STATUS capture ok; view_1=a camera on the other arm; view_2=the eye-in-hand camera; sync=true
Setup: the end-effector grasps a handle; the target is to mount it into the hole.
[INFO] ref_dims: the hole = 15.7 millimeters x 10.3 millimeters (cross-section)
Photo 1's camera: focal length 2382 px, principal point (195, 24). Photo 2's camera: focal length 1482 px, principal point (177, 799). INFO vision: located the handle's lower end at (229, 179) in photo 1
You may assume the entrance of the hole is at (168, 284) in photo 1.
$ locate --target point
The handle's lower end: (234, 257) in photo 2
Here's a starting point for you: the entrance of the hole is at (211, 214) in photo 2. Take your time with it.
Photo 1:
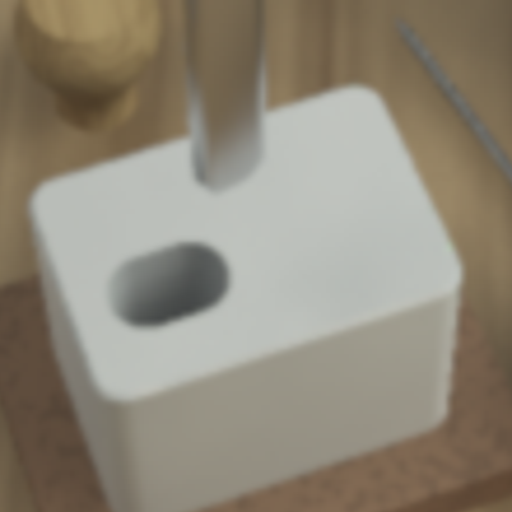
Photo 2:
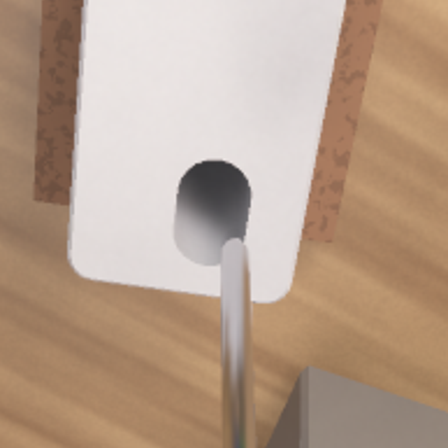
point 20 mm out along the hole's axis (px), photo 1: (160, 199)
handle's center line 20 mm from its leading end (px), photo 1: (226, 88)
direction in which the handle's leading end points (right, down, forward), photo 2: [0.01, -0.77, 0.64]
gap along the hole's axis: 0.0245 m
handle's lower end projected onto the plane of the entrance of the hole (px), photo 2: (240, 164)
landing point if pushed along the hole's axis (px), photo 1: (234, 284)

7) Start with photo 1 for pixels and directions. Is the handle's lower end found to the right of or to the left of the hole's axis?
right

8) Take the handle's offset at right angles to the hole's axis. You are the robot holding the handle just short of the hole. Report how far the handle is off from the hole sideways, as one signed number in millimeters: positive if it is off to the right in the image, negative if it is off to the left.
+8.1 mm

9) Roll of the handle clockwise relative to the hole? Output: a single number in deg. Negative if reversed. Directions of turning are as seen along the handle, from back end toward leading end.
-8

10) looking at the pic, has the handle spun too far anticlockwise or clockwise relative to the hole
anticlockwise

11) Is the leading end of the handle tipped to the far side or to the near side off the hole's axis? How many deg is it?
3 degrees to the far side

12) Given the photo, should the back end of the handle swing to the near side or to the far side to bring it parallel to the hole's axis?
far side

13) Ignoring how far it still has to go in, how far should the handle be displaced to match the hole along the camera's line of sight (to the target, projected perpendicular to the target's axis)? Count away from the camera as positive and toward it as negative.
+0.7 mm

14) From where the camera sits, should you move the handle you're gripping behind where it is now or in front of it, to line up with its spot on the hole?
Behind

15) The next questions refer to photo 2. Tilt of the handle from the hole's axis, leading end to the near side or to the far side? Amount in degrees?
1 degree to the near side
